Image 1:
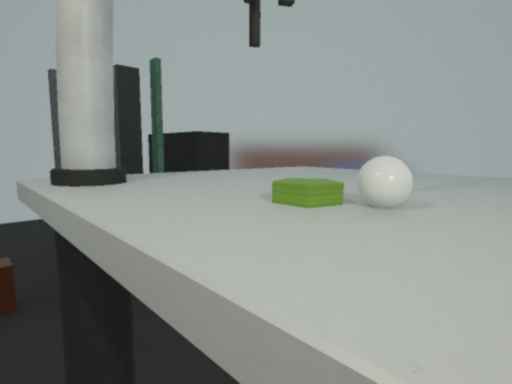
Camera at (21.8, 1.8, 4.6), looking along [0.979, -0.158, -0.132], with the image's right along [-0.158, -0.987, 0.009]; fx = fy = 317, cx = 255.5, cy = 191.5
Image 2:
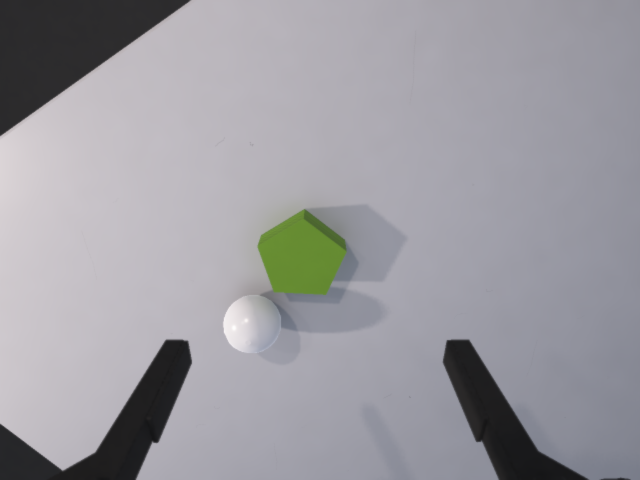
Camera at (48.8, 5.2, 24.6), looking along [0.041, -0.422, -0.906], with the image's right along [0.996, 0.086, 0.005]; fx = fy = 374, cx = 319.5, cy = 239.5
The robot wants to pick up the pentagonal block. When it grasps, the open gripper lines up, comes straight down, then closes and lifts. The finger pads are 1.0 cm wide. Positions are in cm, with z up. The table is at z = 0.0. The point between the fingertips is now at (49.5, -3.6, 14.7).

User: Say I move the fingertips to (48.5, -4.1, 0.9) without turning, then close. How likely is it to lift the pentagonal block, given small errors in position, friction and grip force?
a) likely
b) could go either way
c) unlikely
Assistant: c

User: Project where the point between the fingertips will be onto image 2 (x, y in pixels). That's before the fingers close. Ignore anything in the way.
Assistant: (302, 214)

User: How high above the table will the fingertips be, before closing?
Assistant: 0.9 cm
